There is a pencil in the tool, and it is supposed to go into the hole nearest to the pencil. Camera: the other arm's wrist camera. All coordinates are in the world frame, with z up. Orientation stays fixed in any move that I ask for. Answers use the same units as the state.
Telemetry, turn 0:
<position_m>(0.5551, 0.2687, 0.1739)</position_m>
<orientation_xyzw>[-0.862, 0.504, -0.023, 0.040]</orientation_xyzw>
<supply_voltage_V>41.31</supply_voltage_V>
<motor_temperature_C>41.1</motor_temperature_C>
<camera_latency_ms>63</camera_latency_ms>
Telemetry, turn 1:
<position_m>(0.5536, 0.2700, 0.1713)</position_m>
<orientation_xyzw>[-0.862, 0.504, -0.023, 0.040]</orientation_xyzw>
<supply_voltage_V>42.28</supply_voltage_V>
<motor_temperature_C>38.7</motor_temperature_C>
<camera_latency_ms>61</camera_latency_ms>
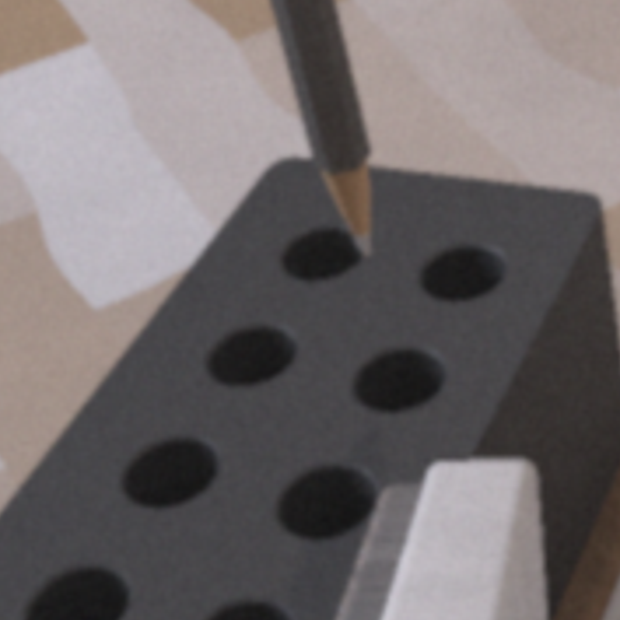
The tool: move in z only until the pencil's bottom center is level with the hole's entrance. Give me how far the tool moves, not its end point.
(0.0000, 0.0000, -0.0209)
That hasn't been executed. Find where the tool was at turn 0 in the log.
(0.5551, 0.2687, 0.1739)
